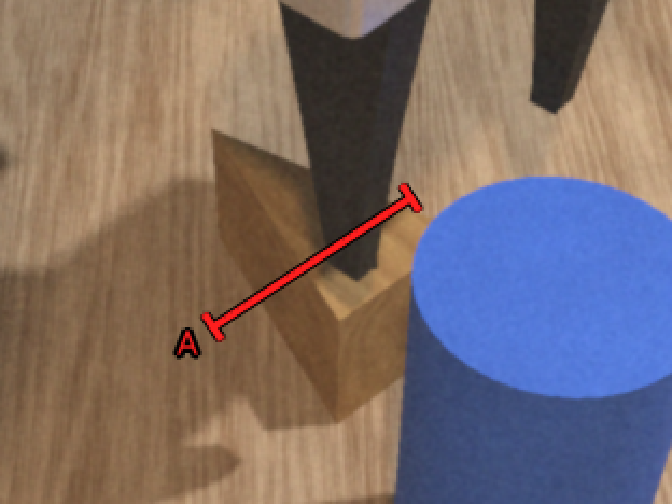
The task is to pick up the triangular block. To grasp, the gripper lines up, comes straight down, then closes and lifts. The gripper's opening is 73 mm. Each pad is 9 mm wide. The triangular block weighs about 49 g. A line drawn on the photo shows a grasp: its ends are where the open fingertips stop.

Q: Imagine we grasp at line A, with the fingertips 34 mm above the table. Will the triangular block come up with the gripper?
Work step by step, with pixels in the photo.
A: Open fingertips: [213, 327] and [410, 197]
Way in: clear.
The fingers overlap it by 10 mm from their tips.
Width at the pads: 33 mm
Once gripped, the pads press on it about 15° from head-on.
Weight: about 49 g
Center of mass: [335, 278], 1 mm horizontally from the middle of where it's gripped
The pads can hold that.
Answer: Yes.
